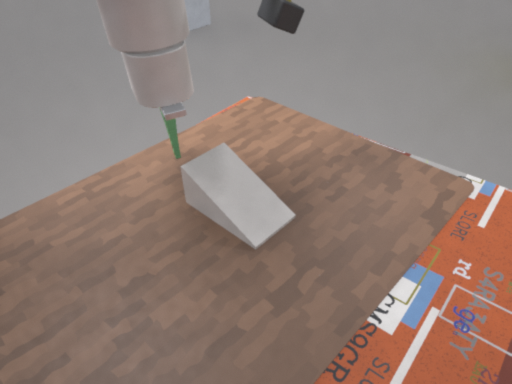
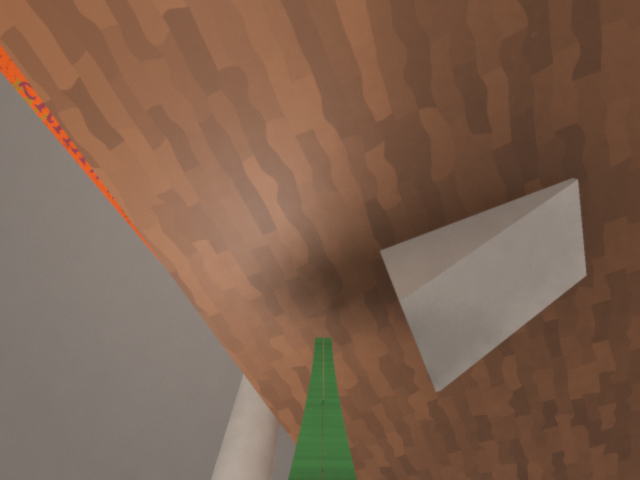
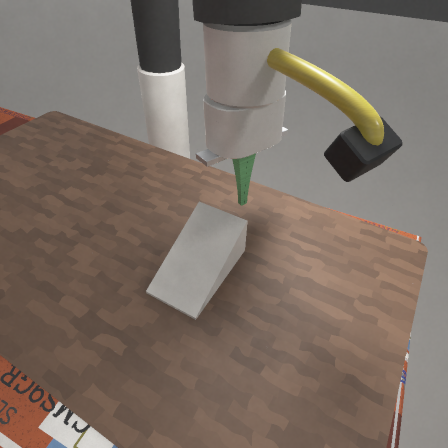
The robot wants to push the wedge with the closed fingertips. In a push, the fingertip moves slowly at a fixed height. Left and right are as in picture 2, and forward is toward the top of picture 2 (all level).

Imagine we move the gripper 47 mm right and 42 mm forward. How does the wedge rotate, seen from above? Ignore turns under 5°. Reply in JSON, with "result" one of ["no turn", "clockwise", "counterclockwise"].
{"result": "clockwise"}

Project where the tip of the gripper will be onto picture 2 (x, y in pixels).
(430, 269)
